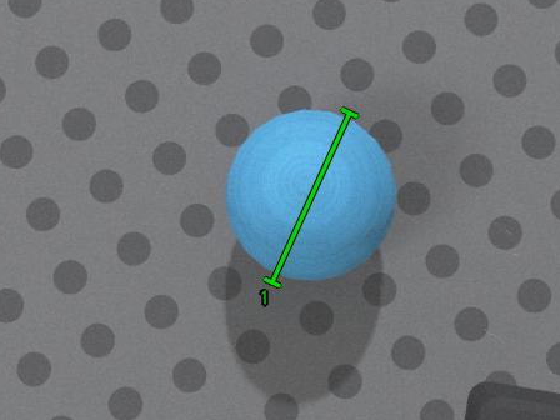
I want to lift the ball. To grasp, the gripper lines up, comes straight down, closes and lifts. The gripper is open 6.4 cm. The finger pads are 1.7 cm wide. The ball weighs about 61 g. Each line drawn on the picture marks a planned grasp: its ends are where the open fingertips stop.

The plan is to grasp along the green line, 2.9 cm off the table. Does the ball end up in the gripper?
Yes.
